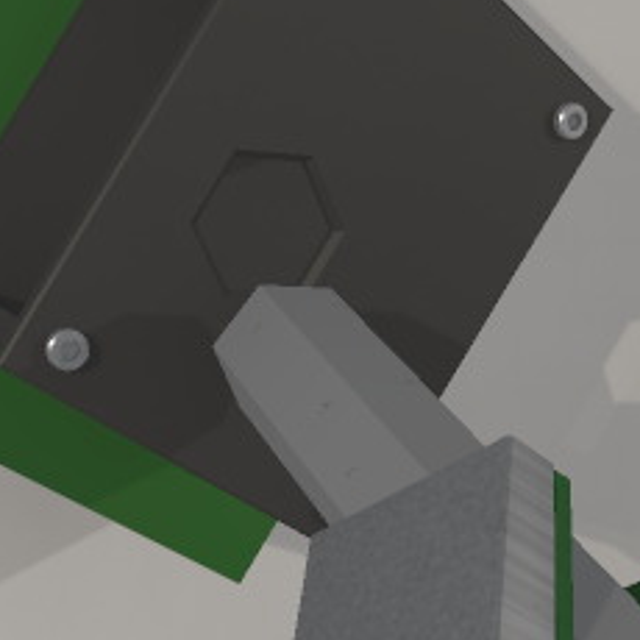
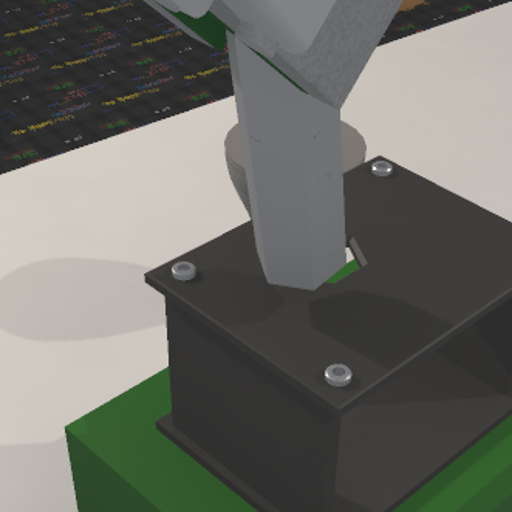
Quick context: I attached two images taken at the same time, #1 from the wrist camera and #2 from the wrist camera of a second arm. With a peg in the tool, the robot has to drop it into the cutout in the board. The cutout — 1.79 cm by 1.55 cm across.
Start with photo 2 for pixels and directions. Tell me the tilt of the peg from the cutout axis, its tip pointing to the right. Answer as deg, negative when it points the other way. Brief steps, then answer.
Tip at (301, 258)
30 mm back along its center line: (289, 134)
If it were straight, that would be at (308, 113)
The difference has a component of 17.0 px to the left
At about 5.98 px/mm, that's 17.0 / 5.98 = 2.8 mm
Its back end leans asin(2.8 / 30) = 5° that way, so its tip points to the right
So: 5
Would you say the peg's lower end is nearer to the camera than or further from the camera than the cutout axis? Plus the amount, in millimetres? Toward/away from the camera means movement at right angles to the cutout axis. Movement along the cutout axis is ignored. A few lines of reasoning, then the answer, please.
Photo 2: tip at (301, 258), cutout at (319, 254)
Photo 1: tip at (283, 345), cutout at (270, 227)
Let g be the gap along the axis, d the offset away from photo 2's camera, and s the offset to the right in photo 2
s ≈ -3.5 mm
In photo 2 it looks -1.0 mm out along the axis: 0.82 g + 0.57 d + 0.01 s = -1.0
In photo 1 it looks 12.4 mm across the axis (down is positive): -0.89 d - 0.45 s = 12.4
Solving: g = 7.3 mm, d = -12.2 mm
So: 12.2 mm nearer
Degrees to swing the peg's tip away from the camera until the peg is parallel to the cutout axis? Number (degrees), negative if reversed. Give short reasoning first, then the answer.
Tip at (301, 258)
30 mm back along its center line: (289, 134)
If it were straight, that would be at (308, 113)
The difference has a component of 18.0 px nearer to the camera
At about 2.88 px/mm, that's 18.0 / 2.88 = 6.2 mm
Its back end leans asin(6.2 / 30) = 12° that way, so its tip points further from the camera
So: -12
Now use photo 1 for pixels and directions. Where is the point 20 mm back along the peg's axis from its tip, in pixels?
(351, 425)
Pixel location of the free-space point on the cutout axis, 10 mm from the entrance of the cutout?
(308, 240)
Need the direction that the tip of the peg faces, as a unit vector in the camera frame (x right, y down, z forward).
[-0.48, -0.53, 0.70]
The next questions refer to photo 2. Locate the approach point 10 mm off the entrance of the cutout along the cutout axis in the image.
(322, 212)
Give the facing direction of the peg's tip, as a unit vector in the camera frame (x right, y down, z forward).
[0.06, 0.60, 0.80]
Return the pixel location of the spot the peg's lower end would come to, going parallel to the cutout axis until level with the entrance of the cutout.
(299, 289)
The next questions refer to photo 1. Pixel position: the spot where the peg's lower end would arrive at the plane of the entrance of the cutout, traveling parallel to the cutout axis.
(256, 333)
